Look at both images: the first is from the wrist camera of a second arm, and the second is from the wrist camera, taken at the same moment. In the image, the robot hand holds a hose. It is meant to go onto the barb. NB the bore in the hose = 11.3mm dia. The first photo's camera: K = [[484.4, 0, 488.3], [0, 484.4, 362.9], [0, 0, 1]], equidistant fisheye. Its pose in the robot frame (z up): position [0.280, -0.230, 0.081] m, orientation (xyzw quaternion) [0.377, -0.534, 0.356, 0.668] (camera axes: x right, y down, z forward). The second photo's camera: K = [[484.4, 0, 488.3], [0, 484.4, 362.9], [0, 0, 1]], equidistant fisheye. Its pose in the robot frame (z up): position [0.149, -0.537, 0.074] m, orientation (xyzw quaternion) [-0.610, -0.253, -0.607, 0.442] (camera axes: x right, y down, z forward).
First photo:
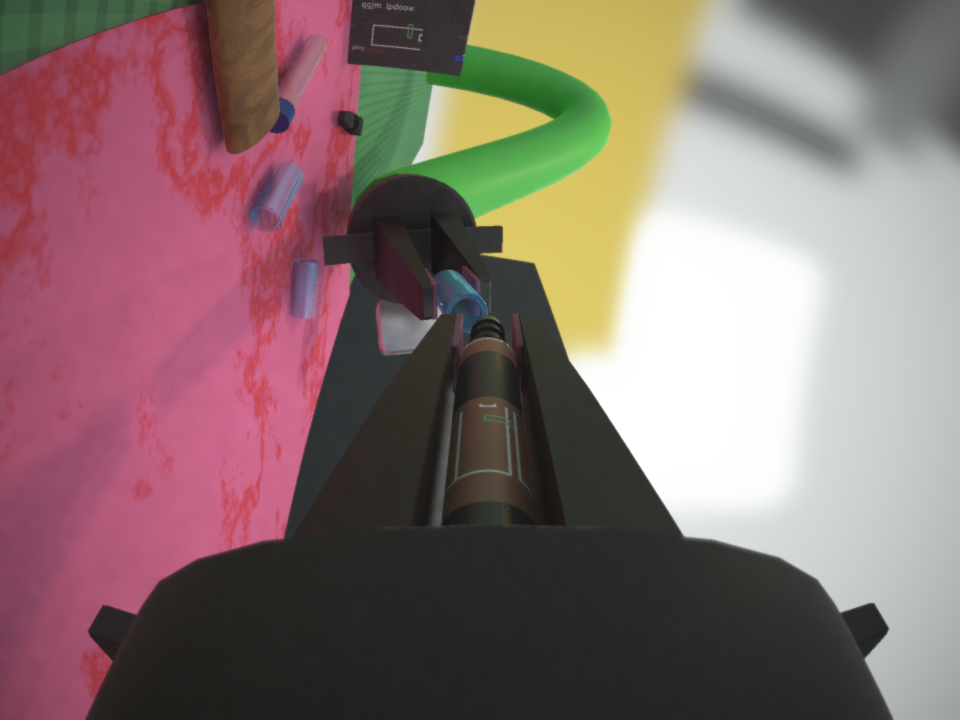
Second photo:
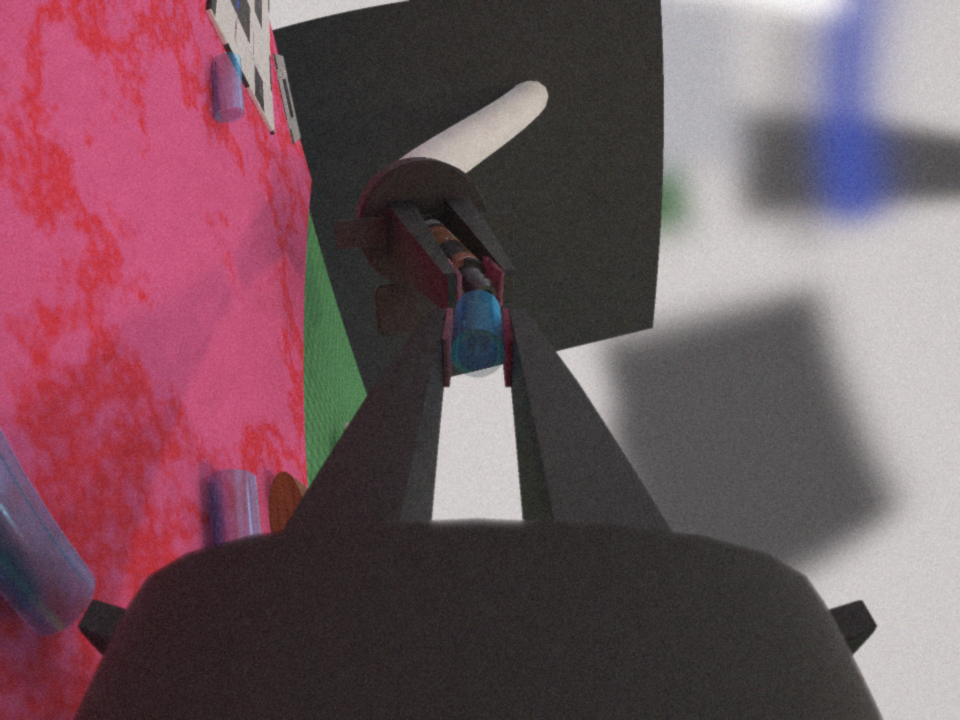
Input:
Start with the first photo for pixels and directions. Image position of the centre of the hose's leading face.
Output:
[466, 313]

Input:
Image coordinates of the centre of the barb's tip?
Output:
[487, 327]

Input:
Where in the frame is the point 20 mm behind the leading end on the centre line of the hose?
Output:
[454, 296]

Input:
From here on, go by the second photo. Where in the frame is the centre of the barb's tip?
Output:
[485, 296]

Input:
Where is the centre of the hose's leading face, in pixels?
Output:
[477, 310]

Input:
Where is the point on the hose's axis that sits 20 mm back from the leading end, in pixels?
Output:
[477, 334]

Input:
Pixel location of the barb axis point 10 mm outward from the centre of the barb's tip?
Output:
[493, 306]

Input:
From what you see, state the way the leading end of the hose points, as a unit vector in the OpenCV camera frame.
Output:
[-0.02, -0.46, 0.89]

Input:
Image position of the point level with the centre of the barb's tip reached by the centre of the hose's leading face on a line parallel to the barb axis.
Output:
[466, 295]

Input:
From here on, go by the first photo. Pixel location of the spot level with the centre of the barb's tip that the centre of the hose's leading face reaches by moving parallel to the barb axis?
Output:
[465, 329]

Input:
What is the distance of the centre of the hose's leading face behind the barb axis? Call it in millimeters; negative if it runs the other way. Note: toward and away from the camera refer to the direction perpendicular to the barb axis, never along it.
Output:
1.2

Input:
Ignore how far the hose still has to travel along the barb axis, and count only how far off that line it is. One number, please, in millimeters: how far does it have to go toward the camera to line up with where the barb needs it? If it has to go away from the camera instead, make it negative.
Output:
+1.2 mm

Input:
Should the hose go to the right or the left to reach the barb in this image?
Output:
The right

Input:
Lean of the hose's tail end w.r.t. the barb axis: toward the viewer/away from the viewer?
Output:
Away

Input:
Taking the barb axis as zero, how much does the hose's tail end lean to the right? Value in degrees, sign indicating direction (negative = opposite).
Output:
-16.1

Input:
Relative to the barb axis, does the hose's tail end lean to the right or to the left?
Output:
Left

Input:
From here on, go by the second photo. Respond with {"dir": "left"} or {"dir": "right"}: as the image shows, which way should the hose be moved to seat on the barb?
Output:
{"dir": "right"}

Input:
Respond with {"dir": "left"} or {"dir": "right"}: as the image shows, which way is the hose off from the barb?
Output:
{"dir": "left"}
